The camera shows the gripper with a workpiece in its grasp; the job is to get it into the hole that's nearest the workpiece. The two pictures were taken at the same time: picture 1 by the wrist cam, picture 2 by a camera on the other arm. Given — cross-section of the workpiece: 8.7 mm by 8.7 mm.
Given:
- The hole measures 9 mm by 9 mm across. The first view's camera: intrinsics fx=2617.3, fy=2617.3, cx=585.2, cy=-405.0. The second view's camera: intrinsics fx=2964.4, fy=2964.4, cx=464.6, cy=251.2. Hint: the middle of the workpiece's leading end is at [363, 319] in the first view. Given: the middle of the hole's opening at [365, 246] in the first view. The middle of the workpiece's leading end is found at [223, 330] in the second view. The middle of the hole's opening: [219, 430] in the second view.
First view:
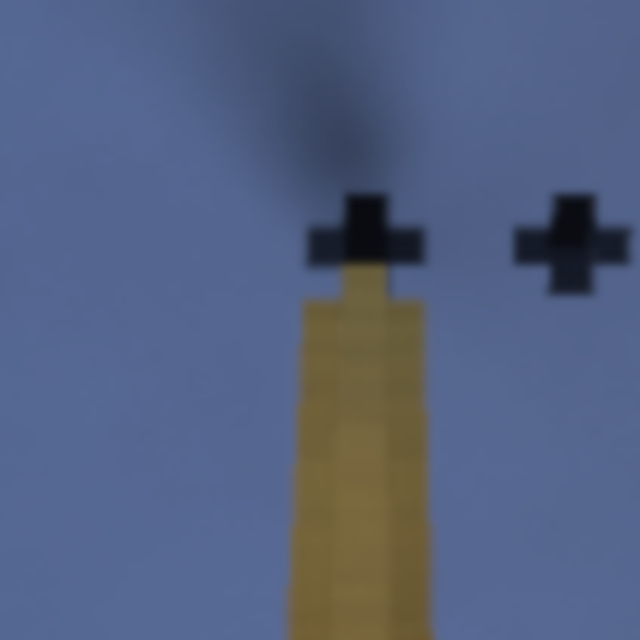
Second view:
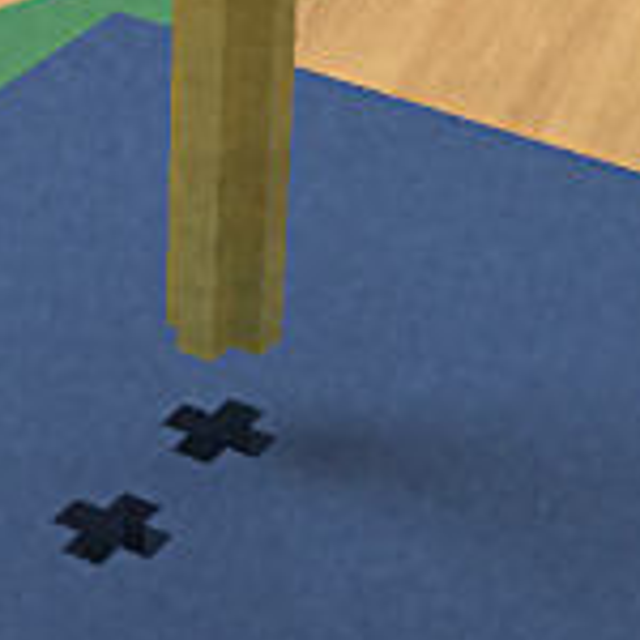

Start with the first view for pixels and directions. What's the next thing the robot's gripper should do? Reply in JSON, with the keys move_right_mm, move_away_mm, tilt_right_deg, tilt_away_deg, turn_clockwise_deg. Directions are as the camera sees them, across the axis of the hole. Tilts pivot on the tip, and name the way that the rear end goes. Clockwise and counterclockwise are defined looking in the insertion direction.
{"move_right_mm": 0.1, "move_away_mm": 0.1, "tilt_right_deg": 0, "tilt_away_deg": 0, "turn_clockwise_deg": 0}

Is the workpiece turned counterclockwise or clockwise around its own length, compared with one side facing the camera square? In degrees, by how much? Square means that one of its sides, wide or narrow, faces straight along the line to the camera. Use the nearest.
0°
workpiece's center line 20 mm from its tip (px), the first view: [361, 496]
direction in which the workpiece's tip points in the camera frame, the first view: [-0.07, -0.31, 0.95]
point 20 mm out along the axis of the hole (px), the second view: [225, 218]
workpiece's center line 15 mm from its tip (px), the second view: [229, 167]
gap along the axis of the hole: 0.010 m
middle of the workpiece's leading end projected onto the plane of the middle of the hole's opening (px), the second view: [220, 430]
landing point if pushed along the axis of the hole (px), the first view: [364, 246]
